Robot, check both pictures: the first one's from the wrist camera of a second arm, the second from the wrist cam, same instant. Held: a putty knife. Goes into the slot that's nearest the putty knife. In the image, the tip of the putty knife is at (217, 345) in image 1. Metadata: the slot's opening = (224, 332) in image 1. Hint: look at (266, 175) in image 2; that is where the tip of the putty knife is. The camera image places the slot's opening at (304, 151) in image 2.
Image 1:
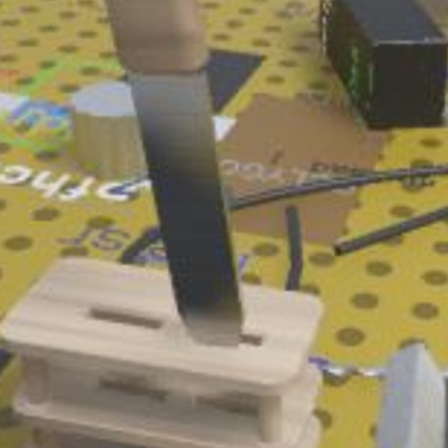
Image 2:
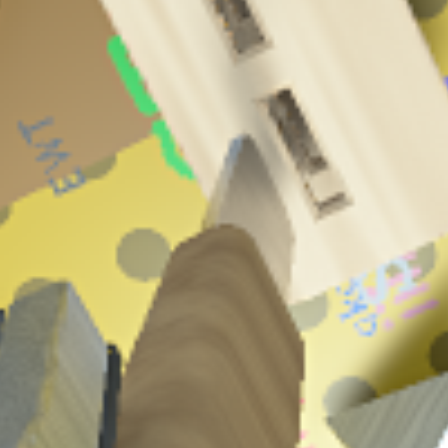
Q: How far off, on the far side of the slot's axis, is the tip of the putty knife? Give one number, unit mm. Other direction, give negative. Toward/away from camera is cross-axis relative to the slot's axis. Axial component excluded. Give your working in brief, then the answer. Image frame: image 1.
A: Image 1: tip at (217, 345), slot at (224, 332)
Image 2: tip at (266, 175), slot at (304, 151)
Let g be the gap along the axis, d the offset away from image 1's camera, and s the offset to the right in image 1
s ≈ -1.4 mm
In image 1 it looks -2.5 mm out along the axis: 0.8 g + 0.6 d = -2.5
In image 2 it looks 2.2 mm out along the axis: 0.27 g - 0.62 d + 0.74 s = 2.2
Solving: g = 0.6 mm, d = -5.0 mm
So: -5.0
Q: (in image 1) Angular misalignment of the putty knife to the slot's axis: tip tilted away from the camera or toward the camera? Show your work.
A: If it were straight, the putty knife would be seen about 52° from end-on
It's seen about 54° from end-on
Its tail end leans 54 - 52 = 2° away from the camera, so its tip points toward the camera
So: toward
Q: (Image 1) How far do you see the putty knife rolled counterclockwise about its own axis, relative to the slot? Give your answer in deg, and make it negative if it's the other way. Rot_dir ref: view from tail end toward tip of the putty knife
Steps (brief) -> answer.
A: Across its tip, its midline runs from (196, 343) to (239, 347)
Matched to the slot, that would run from (196, 343) to (239, 346)
So it's rolled about 1° clockwise
So: -1
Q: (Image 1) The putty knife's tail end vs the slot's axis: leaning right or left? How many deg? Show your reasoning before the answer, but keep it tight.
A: Tip at (217, 345)
50 mm back along its center line: (174, 114)
If it were straight, that would be at (205, 116)
The difference has a component of 31.3 px left
At about 5.93 px/mm, that's 31.3 / 5.93 = 5.3 mm
Its tail end leans asin(5.3 / 50) = 6° that way, so its tip points right
So: 6° left
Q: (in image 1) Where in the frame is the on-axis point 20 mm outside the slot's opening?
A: (220, 249)
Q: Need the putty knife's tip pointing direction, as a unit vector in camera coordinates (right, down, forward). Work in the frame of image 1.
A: [0.03, 0.83, 0.56]
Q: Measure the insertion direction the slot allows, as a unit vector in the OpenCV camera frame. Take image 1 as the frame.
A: [-0.08, 0.82, 0.56]
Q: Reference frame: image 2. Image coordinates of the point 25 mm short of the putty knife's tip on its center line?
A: (256, 220)
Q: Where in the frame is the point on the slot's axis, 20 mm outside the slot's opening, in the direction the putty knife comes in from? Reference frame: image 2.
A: (310, 201)
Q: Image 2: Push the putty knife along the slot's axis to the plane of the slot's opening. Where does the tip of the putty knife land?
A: (266, 173)
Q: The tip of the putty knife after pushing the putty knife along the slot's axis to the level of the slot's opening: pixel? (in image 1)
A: (217, 347)
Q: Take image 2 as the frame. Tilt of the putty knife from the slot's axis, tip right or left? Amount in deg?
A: 3° right
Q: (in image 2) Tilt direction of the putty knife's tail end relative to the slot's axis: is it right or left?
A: left
